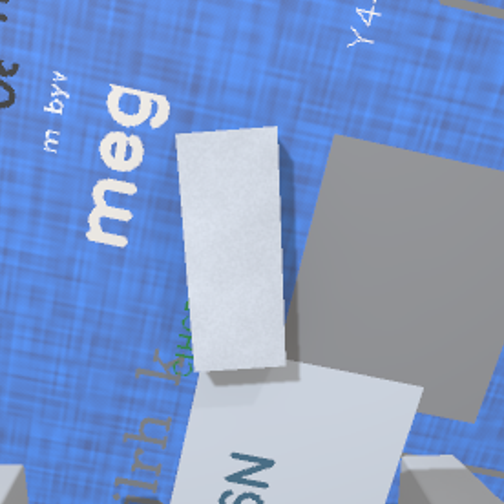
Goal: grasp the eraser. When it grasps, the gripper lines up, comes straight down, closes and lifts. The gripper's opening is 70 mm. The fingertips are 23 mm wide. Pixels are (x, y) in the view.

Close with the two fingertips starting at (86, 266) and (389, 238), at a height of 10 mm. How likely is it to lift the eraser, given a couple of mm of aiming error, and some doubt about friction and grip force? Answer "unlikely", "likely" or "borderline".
borderline
